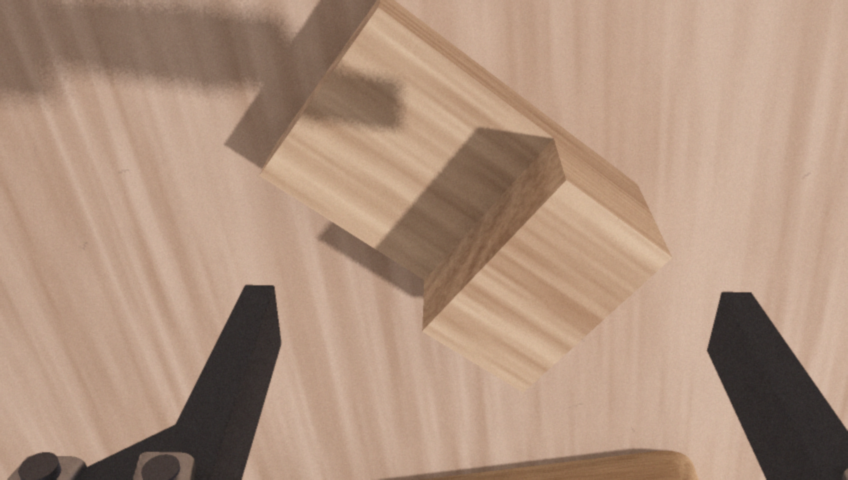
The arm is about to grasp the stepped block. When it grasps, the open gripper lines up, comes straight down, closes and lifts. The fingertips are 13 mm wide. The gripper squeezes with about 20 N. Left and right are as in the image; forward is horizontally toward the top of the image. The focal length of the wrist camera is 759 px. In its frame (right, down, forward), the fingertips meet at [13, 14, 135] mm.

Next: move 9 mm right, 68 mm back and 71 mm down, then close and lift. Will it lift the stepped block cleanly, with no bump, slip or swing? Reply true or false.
false

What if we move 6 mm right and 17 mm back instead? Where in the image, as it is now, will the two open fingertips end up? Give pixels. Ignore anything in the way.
[321, 388] and [730, 395]

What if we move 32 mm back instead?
[294, 445] and [681, 452]

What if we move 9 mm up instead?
[268, 347] and [729, 354]
